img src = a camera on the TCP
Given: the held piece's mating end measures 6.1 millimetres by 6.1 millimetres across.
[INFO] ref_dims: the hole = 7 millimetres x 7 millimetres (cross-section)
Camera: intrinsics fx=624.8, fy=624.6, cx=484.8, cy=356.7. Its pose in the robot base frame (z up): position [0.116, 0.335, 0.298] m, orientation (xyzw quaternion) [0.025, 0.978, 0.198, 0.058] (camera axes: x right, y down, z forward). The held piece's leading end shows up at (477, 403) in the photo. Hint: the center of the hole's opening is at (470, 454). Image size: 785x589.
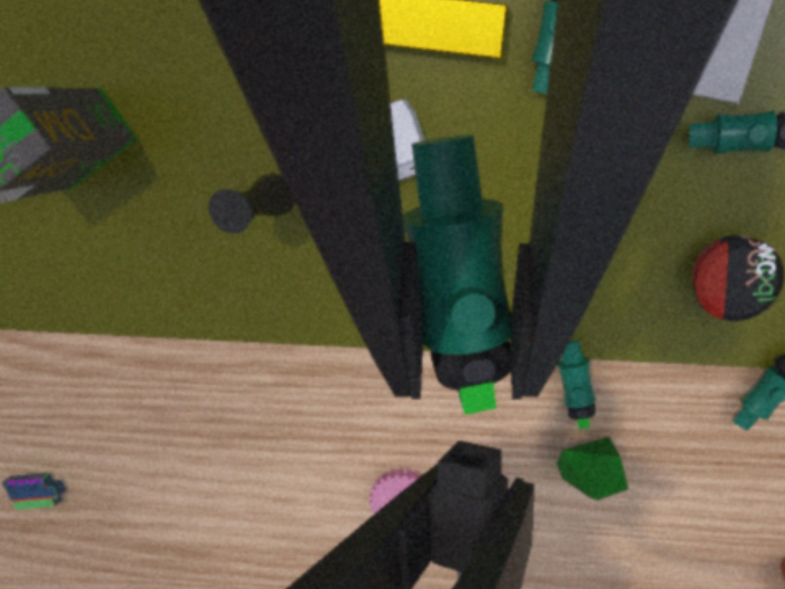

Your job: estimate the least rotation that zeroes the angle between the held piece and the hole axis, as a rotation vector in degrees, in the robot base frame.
[9, 0, -6]
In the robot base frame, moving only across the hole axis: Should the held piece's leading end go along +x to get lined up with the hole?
yes
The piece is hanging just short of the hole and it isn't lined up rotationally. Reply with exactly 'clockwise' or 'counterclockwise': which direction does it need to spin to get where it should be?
clockwise
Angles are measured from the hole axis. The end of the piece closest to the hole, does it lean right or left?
It leans right.
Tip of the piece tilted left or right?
Right
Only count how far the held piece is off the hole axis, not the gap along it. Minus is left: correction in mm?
-1 mm
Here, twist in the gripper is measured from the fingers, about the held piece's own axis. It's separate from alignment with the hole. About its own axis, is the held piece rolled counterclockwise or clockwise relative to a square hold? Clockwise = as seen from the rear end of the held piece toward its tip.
counterclockwise
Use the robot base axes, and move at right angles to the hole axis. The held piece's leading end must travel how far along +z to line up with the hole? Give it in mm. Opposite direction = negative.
0
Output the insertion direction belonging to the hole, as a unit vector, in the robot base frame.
[0.08, 1.00, 0.05]
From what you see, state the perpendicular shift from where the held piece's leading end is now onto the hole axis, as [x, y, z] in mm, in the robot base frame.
[1.3, -0.1, -0.5]
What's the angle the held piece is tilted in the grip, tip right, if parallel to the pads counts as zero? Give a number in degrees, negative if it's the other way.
+7
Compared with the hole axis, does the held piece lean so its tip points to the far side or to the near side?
far side
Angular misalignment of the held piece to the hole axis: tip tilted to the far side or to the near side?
far side
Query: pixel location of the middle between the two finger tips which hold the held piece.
(466, 363)
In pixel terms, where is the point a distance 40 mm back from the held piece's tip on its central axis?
(449, 191)
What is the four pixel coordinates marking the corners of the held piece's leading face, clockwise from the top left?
(458, 398), (489, 392), (496, 409), (464, 415)
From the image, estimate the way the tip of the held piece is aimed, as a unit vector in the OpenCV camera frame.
[0.10, 0.87, 0.47]
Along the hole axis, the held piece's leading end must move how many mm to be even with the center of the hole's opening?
11 mm
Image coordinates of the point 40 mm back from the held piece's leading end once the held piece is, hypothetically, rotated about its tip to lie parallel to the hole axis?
(480, 184)
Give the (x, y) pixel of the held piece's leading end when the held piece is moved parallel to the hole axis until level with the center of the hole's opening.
(476, 456)
